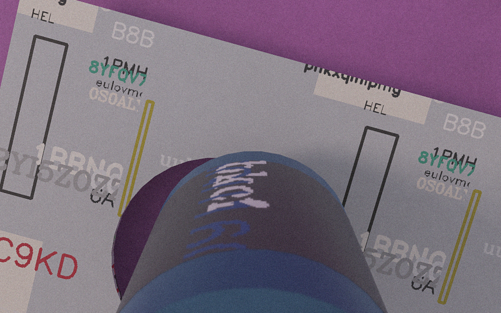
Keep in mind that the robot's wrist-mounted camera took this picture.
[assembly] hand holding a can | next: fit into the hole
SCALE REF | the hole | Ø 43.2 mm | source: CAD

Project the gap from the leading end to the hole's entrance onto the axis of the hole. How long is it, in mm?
11.9 mm
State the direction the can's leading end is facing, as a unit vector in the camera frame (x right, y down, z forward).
[0.01, -0.27, 0.96]
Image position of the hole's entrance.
(216, 262)
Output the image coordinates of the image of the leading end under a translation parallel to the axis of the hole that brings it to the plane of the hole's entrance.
(253, 226)
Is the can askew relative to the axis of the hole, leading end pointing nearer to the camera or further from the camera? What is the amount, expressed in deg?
8° nearer
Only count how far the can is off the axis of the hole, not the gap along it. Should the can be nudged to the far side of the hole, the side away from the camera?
Yes
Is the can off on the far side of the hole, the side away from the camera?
No
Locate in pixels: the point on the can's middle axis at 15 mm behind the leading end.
(252, 279)
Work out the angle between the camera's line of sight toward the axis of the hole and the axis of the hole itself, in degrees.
17
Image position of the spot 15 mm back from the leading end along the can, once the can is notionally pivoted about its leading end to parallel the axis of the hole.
(251, 265)
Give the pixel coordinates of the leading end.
(252, 241)
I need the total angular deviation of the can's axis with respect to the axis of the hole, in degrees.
9
